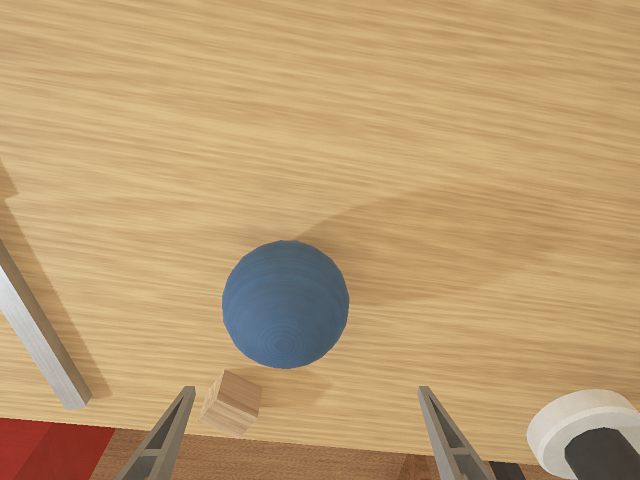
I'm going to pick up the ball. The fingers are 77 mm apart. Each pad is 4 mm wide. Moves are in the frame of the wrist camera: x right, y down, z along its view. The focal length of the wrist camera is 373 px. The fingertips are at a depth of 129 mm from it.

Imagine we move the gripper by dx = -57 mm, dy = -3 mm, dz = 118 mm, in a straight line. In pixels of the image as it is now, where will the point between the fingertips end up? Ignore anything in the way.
(227, 313)

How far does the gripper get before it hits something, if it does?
About 73 mm

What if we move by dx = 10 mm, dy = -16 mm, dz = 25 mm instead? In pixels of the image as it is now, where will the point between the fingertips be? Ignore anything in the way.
(333, 327)

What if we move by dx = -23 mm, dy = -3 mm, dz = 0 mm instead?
(239, 380)

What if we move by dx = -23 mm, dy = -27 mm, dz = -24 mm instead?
(223, 326)

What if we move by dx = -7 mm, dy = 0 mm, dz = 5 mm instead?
(289, 384)
